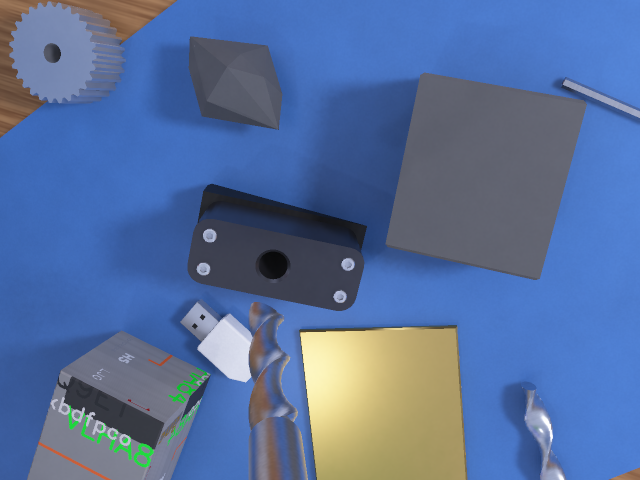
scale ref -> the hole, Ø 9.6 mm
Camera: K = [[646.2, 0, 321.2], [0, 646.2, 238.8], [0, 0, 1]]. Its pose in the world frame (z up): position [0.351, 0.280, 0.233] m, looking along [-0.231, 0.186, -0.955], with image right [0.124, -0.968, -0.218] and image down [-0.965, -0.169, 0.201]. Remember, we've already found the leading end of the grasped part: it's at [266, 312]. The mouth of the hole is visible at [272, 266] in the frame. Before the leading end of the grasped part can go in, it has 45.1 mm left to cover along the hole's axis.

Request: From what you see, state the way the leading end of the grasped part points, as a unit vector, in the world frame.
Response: [0.02, 0.33, -0.94]
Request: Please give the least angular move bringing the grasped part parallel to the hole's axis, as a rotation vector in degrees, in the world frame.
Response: [-4, 0, 0]
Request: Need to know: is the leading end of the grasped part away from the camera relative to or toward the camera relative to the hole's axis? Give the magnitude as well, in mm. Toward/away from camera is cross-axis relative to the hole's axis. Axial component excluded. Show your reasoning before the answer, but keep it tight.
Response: Leading end at [266, 312], hole at [272, 266]
Gap along the axis ≈ 45.1 mm
Pushed straight in, it lands at [272, 261]
Its miss has a component of 4.7 px toward the camera
Scale that way ≈ 2.9 px/mm
Offset = 4.7 / 2.9 = 1.6 mm
Final answer: toward, 1.6 mm
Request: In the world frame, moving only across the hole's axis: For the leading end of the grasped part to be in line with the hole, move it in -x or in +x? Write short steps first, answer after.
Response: Move right ≈ 0.2 mm, along [-0.02, -0.97, -0.26]
Move away from the camera ≈ 1.6 mm, along [-1.00, 0.02, -0.02]
x: 0.2 × -0.02 + 1.6 × -1.0 = -1.6 mm
Final answer: -x
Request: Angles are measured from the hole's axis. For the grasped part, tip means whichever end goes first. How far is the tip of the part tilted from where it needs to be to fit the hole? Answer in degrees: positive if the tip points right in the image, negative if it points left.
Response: -4°
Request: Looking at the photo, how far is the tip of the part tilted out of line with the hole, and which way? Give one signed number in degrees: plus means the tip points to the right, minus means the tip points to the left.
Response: -4°
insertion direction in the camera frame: [-0.03, -0.26, 0.96]
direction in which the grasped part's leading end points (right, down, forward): [-0.11, -0.26, 0.96]
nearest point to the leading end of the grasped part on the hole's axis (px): [266, 318]
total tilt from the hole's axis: 4 degrees
